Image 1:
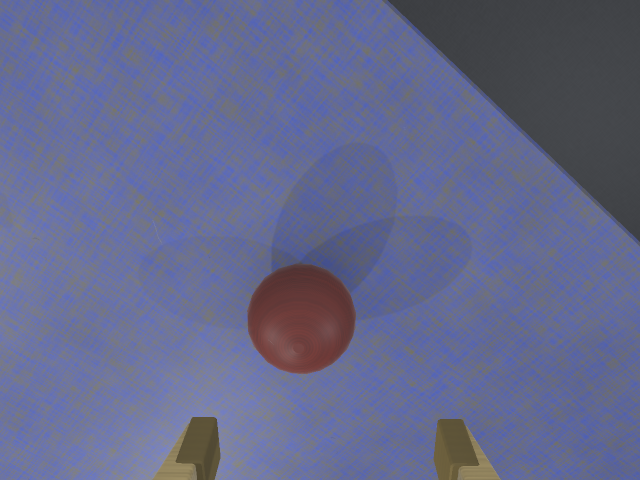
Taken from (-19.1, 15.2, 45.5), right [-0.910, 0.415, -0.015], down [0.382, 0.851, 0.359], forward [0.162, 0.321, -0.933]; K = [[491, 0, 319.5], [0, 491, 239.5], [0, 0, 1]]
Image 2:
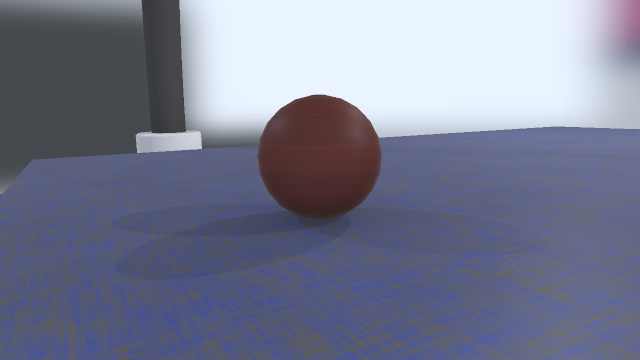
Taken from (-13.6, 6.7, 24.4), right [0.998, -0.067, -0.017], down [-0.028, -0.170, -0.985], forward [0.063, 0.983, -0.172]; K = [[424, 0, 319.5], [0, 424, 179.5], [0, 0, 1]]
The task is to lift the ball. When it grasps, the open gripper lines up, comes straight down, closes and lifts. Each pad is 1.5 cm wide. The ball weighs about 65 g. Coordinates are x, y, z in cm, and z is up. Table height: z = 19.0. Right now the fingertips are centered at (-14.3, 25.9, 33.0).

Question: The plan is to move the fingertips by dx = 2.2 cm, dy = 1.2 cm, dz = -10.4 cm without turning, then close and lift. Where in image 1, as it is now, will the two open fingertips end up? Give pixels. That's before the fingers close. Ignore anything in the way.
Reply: (233, 325) and (363, 325)

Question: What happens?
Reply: It's held firmly, and lifts cleanly.

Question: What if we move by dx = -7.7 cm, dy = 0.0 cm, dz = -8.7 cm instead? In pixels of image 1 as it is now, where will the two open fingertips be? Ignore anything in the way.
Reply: (402, 248) and (553, 248)

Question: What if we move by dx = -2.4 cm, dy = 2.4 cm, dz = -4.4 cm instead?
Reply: (318, 382) and (487, 384)

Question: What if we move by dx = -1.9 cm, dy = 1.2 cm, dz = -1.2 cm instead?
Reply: (288, 419) and (489, 421)

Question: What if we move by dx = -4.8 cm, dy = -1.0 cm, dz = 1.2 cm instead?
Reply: (344, 388) and (596, 390)

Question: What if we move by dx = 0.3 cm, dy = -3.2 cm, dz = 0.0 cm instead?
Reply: (160, 363) and (390, 365)
